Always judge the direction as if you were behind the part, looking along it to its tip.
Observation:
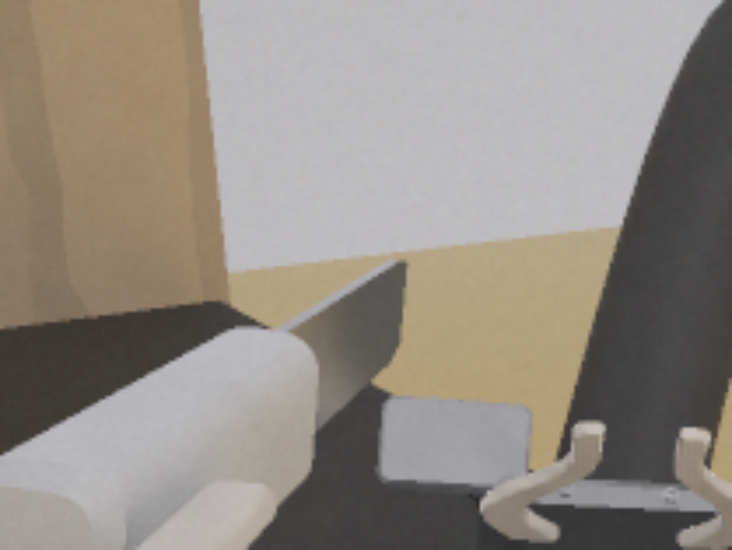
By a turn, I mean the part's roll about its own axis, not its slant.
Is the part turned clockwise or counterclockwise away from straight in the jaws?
clockwise
